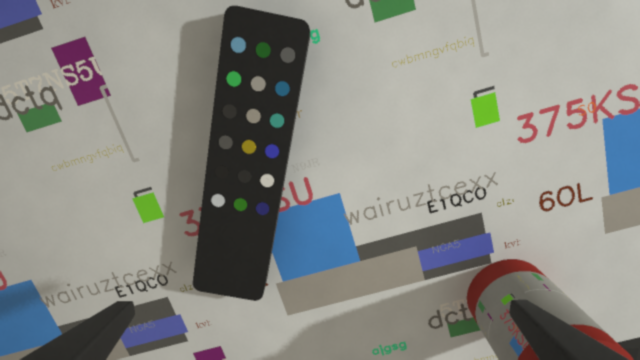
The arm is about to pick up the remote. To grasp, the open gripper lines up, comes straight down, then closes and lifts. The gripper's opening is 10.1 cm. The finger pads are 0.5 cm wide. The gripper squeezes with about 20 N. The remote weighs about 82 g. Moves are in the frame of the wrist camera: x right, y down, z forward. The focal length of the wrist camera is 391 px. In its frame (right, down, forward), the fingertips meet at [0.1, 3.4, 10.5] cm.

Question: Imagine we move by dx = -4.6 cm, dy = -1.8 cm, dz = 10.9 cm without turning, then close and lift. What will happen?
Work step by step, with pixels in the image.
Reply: Open fingertips: [145, 210] and [329, 209]
Their height above the table: 1.3 cm
Way in: clear.
The fingers overlap it by 0.4 cm from their tips.
Width at the pads: 4.2 cm
Once gripped, the pads press on it about 10° from head-on.
Weight: about 82 g
Center of mass: [248, 165], 2.4 cm horizontally from the middle of where it's gripped
The pads can hold that.
Answer: It's held firmly, and lifts cleanly.

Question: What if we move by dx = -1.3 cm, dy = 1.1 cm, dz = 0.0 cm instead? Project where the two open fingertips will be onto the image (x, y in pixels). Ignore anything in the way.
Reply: [88, 348] and [462, 347]

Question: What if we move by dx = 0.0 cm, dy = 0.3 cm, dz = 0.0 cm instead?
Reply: [134, 317] and [509, 316]

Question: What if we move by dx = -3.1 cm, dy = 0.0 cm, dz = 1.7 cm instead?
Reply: [62, 289] and [384, 288]

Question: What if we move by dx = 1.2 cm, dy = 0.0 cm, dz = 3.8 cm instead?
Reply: [216, 274] and [493, 273]

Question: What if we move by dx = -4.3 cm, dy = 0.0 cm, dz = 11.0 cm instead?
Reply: [150, 242] and [333, 241]

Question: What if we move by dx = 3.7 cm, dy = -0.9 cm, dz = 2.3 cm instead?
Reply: [280, 257] and [588, 256]
